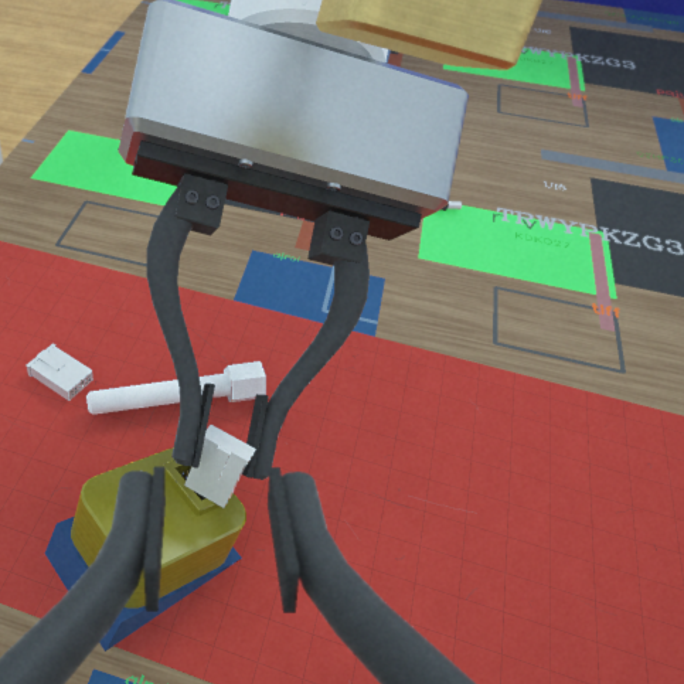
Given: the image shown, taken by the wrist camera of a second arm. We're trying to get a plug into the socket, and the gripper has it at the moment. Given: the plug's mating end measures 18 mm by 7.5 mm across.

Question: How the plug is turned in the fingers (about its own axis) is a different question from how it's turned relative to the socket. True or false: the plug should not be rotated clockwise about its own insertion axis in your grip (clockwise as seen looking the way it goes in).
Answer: True

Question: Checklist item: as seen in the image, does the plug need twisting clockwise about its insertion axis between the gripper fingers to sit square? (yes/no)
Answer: No

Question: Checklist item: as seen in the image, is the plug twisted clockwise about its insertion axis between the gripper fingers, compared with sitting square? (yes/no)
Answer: Yes

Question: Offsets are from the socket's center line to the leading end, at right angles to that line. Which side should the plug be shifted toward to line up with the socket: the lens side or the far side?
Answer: the far side

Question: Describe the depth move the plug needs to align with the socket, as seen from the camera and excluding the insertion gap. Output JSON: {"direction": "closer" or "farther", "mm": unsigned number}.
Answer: {"direction": "farther", "mm": 2.8}

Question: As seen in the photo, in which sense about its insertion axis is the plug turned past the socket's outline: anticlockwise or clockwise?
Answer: anticlockwise

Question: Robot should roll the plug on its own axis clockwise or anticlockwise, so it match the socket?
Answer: clockwise

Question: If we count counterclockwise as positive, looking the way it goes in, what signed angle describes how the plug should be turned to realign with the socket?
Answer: -26.2°

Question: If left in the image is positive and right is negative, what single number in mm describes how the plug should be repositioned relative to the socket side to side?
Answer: +6.2 mm
